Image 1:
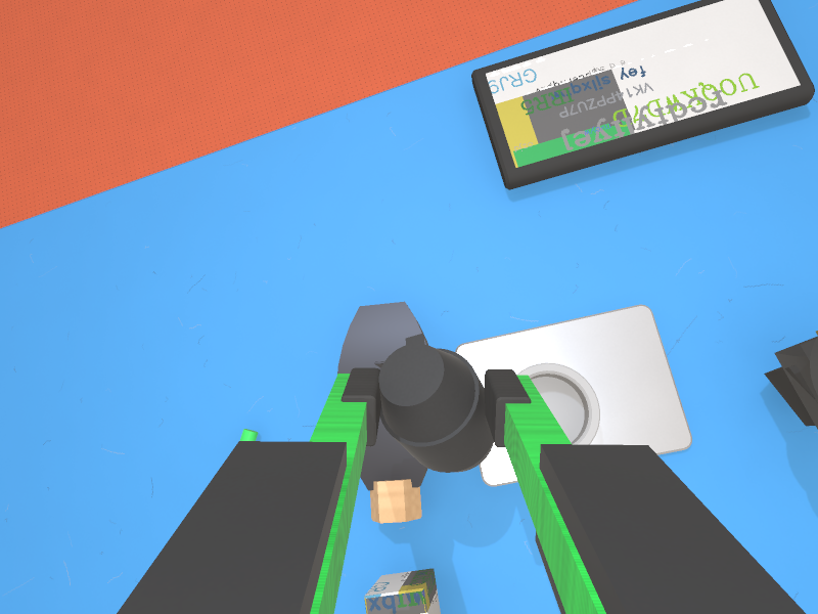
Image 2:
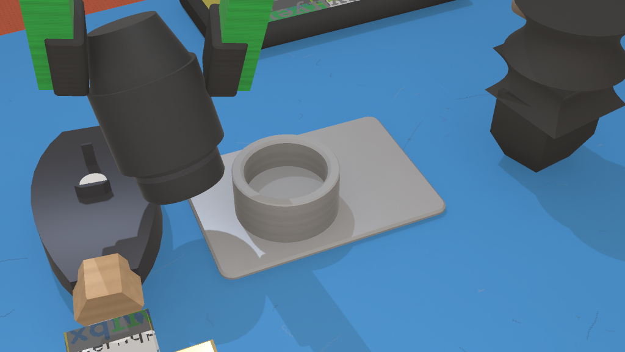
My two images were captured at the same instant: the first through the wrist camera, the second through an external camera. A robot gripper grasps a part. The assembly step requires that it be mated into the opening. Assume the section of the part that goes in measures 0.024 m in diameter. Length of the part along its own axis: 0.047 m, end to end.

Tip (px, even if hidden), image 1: (459, 436)
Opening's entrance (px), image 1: (549, 411)
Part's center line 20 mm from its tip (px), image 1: (441, 413)
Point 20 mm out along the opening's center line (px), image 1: (555, 408)
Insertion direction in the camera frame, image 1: [0.15, 0.23, 0.96]
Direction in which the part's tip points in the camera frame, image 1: [0.34, 0.54, 0.77]
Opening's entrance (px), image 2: (285, 167)
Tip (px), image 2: (185, 184)
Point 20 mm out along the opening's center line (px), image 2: (284, 114)
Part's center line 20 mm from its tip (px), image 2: (159, 119)
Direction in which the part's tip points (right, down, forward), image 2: [0.28, 0.88, 0.39]
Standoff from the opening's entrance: 6 mm
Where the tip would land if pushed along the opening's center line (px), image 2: (187, 200)
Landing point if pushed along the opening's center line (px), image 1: (461, 436)
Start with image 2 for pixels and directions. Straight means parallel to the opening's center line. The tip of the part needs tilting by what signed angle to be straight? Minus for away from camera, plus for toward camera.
-20°
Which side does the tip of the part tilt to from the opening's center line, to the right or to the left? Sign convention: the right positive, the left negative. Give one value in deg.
14
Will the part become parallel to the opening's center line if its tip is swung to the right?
No
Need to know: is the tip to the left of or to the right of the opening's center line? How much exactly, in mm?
29 mm left
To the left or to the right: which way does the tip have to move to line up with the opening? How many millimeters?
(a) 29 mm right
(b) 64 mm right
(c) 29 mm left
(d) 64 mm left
a
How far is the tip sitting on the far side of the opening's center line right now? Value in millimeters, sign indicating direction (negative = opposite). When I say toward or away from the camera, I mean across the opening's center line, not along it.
-11
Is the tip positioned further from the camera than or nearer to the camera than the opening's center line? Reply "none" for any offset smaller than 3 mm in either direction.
Nearer
